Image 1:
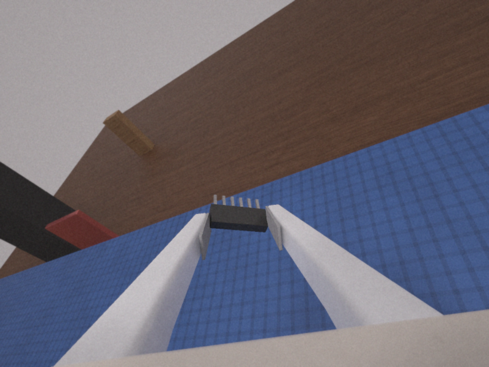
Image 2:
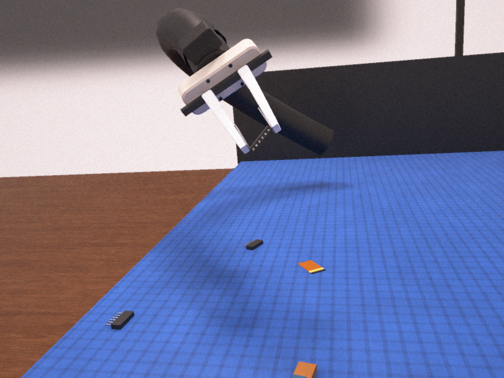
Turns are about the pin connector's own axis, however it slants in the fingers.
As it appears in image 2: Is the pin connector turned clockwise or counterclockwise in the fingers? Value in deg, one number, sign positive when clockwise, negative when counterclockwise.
-18

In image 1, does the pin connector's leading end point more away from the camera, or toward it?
Away

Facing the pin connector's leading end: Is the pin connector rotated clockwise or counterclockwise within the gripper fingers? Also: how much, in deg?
18° counterclockwise
